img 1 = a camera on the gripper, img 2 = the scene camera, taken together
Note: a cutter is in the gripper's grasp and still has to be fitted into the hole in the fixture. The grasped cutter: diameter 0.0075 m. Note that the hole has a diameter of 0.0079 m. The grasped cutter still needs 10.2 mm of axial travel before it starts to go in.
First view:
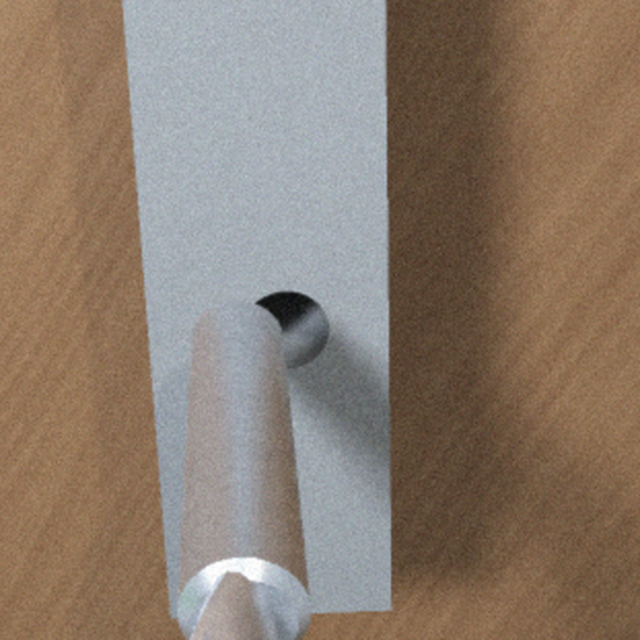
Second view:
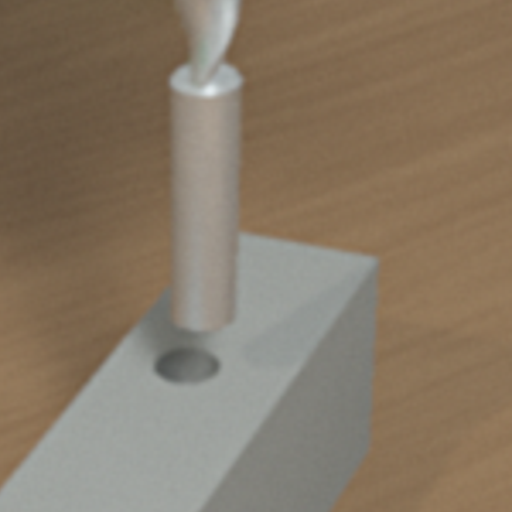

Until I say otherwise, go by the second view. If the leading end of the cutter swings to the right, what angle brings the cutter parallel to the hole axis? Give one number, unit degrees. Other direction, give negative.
1

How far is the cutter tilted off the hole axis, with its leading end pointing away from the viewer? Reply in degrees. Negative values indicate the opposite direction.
-2

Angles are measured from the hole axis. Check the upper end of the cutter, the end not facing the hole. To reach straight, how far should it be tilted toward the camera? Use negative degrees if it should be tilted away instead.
2°

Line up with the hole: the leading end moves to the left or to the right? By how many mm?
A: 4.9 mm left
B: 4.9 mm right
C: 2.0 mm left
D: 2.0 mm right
C

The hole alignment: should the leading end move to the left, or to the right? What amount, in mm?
2.0 mm left

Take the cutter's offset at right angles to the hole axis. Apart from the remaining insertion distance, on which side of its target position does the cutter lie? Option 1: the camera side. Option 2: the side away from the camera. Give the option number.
1
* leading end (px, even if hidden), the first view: (237, 337)
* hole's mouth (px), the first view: (286, 330)
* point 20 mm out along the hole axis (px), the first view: (301, 464)
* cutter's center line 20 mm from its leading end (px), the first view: (241, 504)
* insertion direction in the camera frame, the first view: [0.01, -0.28, 0.96]
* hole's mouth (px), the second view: (186, 366)
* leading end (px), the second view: (203, 320)
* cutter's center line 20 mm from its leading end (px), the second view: (205, 157)
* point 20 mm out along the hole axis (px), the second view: (185, 215)
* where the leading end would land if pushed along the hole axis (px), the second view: (203, 396)
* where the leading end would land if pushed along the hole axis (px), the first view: (235, 280)

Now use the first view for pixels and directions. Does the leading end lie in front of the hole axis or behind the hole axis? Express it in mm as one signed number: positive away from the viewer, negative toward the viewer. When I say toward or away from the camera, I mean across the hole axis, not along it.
-5.3

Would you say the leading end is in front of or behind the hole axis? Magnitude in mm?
5.3 mm in front

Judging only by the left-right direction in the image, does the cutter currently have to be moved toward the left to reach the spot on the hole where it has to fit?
No

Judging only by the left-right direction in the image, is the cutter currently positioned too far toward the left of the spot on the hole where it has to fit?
Yes
